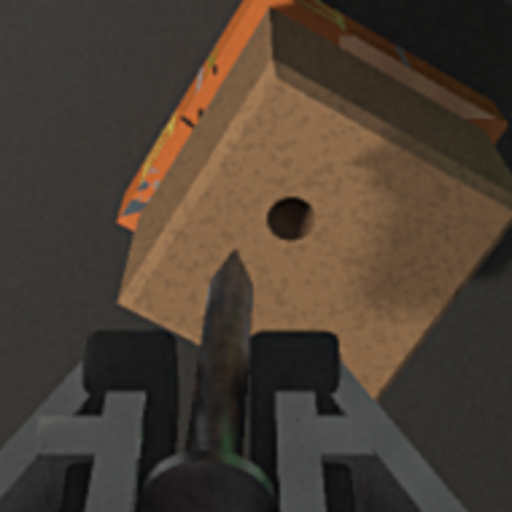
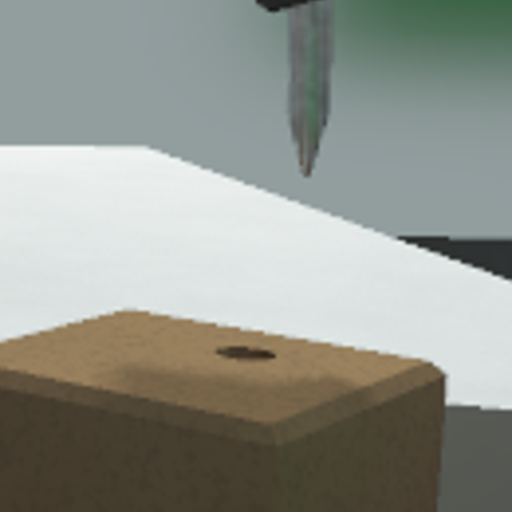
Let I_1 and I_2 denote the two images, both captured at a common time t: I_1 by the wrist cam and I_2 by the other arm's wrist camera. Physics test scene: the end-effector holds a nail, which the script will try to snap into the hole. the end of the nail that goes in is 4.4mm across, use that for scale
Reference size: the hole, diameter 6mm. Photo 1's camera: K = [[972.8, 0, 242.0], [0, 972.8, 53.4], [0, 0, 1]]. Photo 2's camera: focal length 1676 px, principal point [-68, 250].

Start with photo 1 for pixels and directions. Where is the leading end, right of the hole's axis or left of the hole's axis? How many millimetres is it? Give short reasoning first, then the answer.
Leading end at [234, 251], hole at [291, 219]
Gap along the axis ≈ 17.1 mm
Pushed straight in, it lands at [237, 179]
Its miss has a component of 52.6 px left
Scale that way ≈ 8.38 px/mm
Offset = 52.6 / 8.38 = 6.3 mm
=> 6.3 mm left
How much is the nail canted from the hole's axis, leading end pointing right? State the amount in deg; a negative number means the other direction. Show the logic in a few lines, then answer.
Leading end at [234, 251]
30 mm back along its center line: [212, 472]
If it were straight, that would be at [226, 460]
The difference has a component of 14.8 px left
At about 13.73 px/mm, that's 14.8 / 13.73 = 1.1 mm
Its tail end leans asin(1.1 / 30) = 2° that way, so its leading end points right
=> 2
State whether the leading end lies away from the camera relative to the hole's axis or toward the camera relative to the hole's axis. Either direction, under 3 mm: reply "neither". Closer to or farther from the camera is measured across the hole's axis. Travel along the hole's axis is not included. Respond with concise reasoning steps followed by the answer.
Photo 1: leading end at [234, 251], hole at [291, 219]
Photo 2: leading end at [306, 176], hole at [245, 353]
Let g be the gap along the axis, d the offset away from photo 1's camera, and s the offset to the right in photo 1
s ≈ -6.3 mm
In photo 1 it looks 2.9 mm out along the axis: 0.47 g + 0.88 d + 0.05 s = 2.9
In photo 2 it looks 18.2 mm out along the axis: 0.98 g - 0.02 d - 0.21 s = 18.2
Solving: g = 17.1 mm, d = -5.5 mm
=> Toward
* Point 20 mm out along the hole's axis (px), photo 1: [298, 312]
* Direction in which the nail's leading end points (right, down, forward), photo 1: [0.05, -0.35, 0.94]
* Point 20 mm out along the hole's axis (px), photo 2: [258, 152]
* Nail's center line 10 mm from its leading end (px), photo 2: [308, 76]
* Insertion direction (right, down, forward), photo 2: [-0.03, 0.99, 0.16]
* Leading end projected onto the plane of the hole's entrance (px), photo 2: [295, 343]
